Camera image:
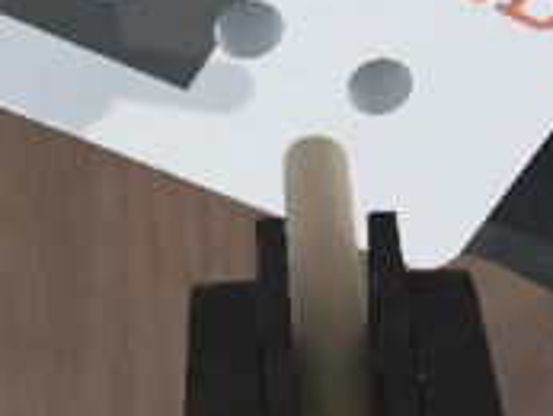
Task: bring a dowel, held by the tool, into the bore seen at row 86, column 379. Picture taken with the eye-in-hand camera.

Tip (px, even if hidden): (314, 159)
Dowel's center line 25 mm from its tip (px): (332, 371)
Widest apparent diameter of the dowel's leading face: 53 px
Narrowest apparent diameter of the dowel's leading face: 44 px
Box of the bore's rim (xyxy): [346, 58, 413, 115]
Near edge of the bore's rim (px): (372, 59)
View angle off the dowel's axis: 36 degrees
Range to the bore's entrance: 14.5 cm
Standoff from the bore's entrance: 8.6 mm
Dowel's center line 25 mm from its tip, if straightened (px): (365, 379)
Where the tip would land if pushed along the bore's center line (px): (301, 99)
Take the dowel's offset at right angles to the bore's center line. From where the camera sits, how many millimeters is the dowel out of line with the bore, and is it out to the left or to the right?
7.3 mm, to the left
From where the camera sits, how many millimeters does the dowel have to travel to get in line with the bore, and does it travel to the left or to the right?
7.3 mm, to the right
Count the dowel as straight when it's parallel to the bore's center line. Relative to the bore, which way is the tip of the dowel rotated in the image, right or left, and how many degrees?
Right, 5 degrees
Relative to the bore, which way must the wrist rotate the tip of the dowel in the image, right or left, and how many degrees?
Left, 5 degrees
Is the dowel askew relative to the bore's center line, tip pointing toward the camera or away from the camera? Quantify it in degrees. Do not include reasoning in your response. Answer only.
Away, 4 degrees
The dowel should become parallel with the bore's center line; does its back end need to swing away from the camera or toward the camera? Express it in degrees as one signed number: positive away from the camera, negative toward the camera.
4
